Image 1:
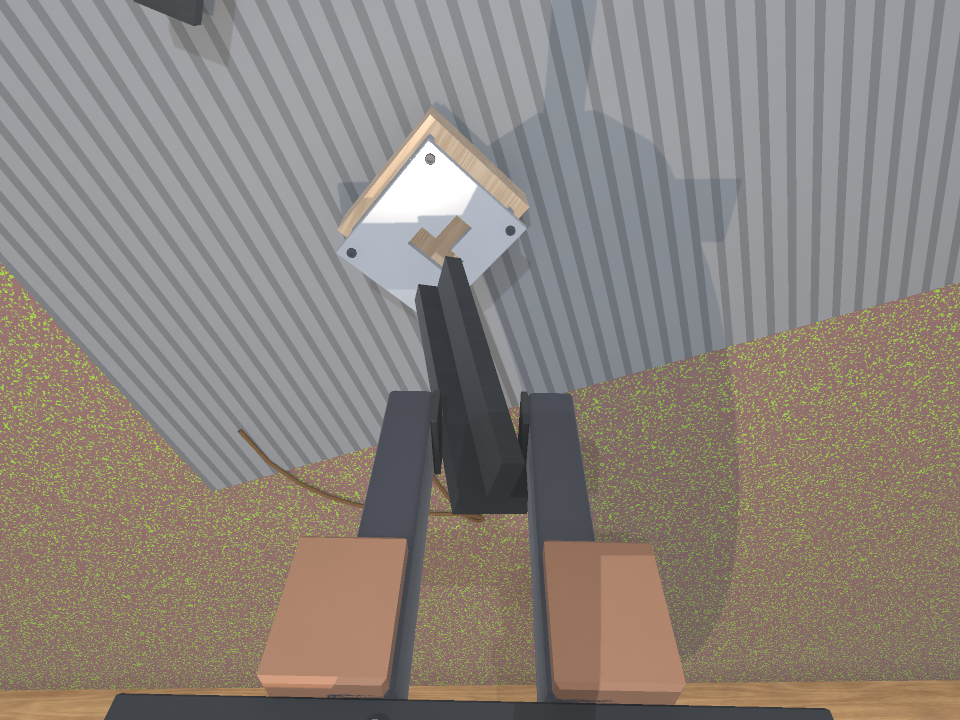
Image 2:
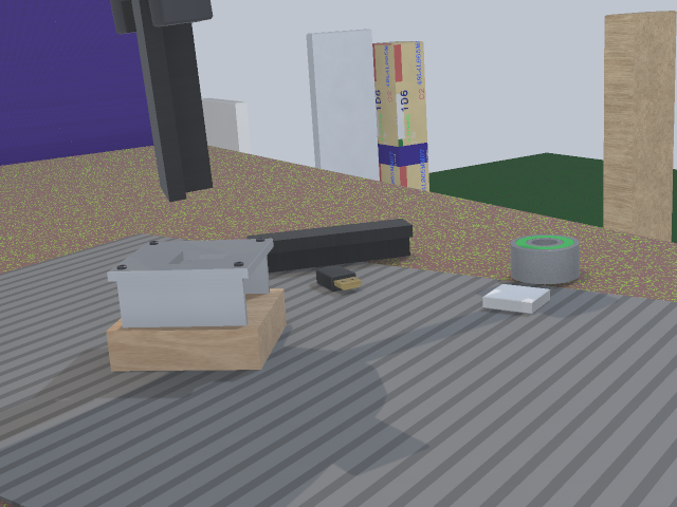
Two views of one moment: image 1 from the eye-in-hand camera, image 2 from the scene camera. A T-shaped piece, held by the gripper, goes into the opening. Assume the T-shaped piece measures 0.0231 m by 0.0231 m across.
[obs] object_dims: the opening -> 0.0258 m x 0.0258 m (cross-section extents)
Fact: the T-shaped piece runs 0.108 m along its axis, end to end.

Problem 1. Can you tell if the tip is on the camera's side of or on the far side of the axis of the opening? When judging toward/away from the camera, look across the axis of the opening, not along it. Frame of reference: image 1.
far side
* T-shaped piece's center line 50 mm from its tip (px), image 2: [174, 89]

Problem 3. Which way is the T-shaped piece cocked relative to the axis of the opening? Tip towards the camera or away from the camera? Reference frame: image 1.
towards

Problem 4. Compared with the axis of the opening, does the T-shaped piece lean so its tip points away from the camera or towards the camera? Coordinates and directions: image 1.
towards
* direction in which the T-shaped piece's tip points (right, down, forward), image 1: [-0.19, -0.66, 0.73]
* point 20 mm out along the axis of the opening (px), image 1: [445, 259]
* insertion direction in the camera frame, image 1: [-0.04, -0.58, 0.81]

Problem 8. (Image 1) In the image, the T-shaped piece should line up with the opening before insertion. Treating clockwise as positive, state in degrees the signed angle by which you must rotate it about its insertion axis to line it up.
+28°

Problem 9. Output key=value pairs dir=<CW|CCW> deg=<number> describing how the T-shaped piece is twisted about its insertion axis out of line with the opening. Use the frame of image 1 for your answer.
dir=CCW deg=28

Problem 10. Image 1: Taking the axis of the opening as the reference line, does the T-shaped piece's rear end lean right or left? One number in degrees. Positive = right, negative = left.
9

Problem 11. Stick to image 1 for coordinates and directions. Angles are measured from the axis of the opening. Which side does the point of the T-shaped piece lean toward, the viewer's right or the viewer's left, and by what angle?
The viewer's left, 9°
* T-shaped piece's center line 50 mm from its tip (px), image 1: [466, 356]
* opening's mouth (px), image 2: [200, 256]
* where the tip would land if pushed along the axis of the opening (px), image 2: [195, 258]
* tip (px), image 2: [188, 189]
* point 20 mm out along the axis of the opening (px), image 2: [196, 217]
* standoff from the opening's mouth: 34.5 mm
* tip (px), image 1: [446, 280]
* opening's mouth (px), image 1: [446, 241]

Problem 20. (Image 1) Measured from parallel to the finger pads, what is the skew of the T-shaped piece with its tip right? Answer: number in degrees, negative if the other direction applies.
-12
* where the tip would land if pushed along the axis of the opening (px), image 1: [447, 247]
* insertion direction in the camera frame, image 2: [0.06, 0.97, 0.24]

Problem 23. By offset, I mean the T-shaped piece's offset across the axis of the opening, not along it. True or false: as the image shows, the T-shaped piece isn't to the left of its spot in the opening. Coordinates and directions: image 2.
False

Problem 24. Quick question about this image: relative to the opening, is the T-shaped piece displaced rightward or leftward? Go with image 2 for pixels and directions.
It's displaced leftward.
